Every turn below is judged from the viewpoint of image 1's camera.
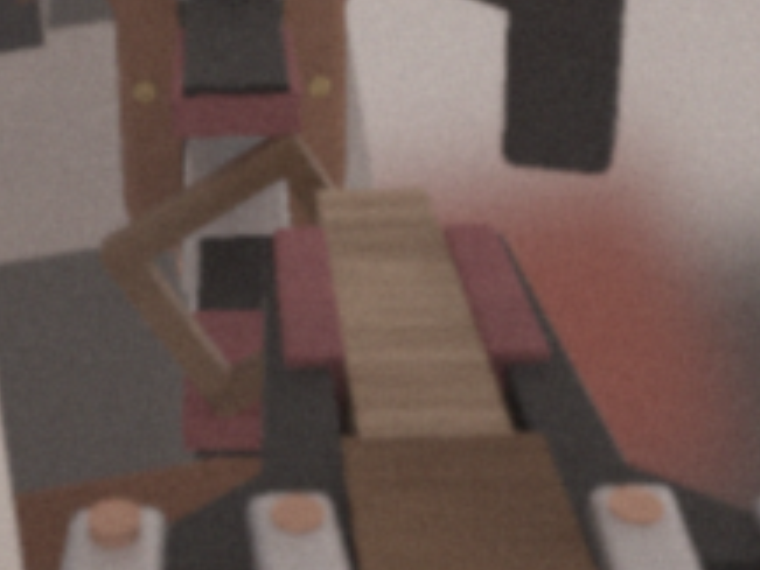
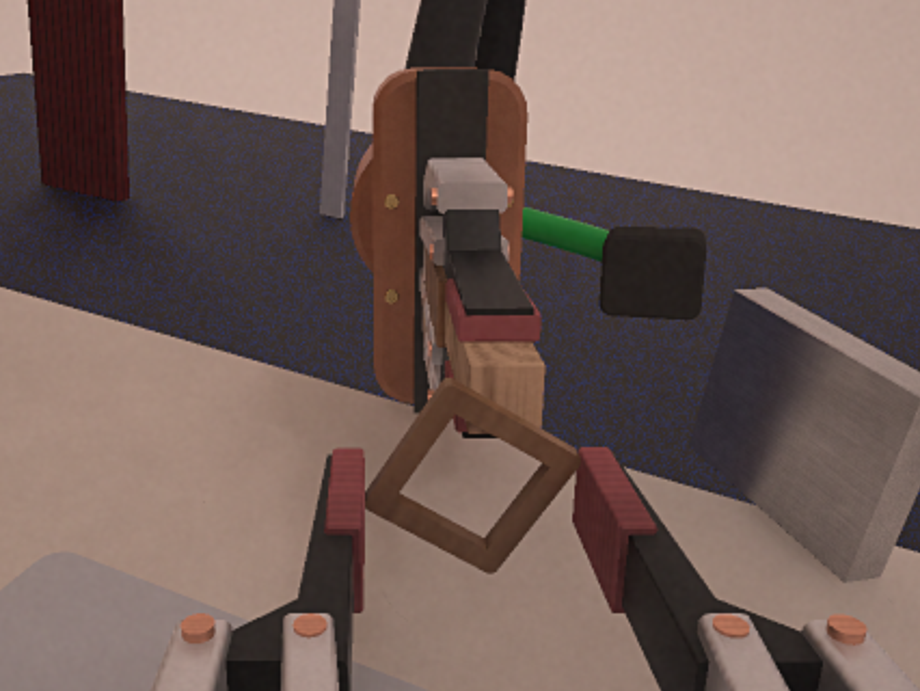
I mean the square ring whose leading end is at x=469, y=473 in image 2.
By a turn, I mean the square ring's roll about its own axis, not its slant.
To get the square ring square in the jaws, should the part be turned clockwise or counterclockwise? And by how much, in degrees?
32 degrees clockwise
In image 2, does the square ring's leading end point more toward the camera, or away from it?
Away
